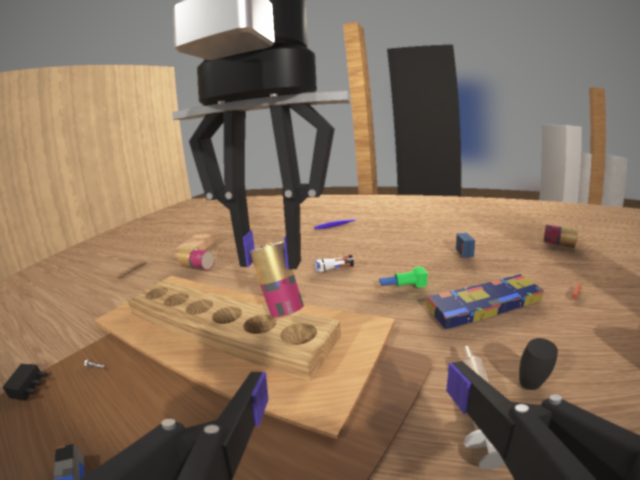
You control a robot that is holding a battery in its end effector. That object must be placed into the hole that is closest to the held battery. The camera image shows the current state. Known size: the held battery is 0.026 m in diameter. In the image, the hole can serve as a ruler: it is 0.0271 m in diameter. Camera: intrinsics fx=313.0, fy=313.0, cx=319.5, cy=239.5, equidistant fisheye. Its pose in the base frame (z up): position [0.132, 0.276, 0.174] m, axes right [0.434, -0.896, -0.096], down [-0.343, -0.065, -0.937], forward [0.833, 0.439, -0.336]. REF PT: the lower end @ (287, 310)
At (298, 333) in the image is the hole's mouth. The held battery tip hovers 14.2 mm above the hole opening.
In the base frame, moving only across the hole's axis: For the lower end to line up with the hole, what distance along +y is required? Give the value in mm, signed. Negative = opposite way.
-10.5

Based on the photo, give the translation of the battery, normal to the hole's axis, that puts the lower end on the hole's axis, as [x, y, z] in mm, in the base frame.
[-5.6, -10.5, 0.0]

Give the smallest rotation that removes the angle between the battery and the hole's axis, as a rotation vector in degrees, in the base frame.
[17, -9, 0]

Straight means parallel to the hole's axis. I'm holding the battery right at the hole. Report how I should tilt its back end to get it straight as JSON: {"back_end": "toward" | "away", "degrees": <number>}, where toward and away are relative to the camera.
{"back_end": "toward", "degrees": 17}

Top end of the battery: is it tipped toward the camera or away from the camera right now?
away

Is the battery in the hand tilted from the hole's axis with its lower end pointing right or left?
Right

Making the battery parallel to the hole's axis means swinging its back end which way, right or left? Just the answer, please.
Right

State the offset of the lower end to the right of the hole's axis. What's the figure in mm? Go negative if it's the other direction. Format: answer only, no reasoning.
-5.3

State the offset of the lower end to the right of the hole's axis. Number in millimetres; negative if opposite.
-5.3

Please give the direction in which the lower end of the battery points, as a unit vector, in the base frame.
[-0.15, -0.29, -0.94]

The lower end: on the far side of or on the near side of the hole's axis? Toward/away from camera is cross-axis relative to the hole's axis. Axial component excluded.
Far side

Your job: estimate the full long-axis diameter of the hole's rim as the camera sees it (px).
37

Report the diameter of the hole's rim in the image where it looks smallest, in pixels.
21

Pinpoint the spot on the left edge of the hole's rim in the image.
(280, 336)

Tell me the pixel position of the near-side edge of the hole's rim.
(300, 344)

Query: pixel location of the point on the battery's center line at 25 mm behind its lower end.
(277, 279)

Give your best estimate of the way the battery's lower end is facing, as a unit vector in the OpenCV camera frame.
[0.29, 0.96, 0.06]

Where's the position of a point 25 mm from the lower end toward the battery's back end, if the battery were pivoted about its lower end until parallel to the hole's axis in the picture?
(282, 281)

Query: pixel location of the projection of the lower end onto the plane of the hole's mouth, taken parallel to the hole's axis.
(290, 326)
